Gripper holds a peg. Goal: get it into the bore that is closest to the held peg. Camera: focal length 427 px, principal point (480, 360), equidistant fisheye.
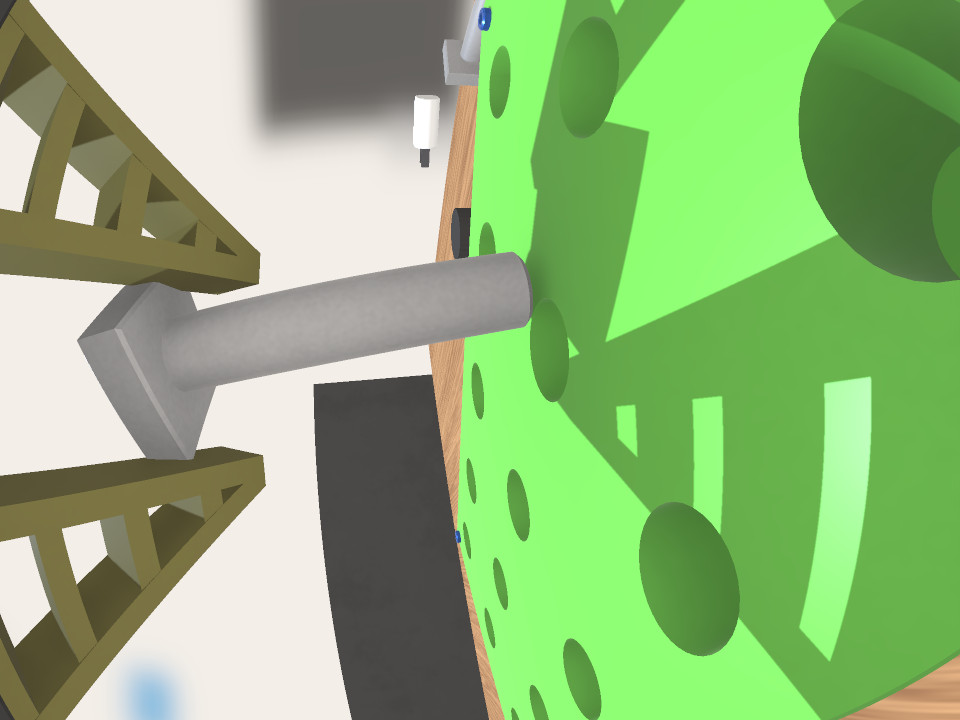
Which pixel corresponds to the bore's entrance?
(547, 350)
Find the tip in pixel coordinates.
(521, 288)
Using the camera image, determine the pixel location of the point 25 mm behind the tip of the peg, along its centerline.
(333, 321)
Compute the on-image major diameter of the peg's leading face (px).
66
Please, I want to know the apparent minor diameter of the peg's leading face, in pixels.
21
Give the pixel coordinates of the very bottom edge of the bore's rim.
(549, 401)
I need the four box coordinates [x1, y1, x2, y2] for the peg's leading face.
[510, 256, 533, 321]
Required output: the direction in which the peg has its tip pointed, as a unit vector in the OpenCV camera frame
[0.96, -0.19, 0.19]
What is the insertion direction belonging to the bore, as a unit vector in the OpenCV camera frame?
[0.97, -0.08, 0.21]
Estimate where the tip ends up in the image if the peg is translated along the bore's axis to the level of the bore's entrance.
(534, 288)
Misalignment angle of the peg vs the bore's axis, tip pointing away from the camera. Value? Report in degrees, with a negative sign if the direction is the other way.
-1
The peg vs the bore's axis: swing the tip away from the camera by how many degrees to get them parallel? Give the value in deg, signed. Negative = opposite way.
1
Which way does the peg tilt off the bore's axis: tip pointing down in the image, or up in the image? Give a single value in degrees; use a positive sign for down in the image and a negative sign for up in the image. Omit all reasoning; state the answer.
-6
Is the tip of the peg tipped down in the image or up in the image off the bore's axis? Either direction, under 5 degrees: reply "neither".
Up
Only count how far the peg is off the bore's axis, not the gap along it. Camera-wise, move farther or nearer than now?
Nearer
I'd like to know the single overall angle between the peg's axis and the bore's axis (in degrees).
6
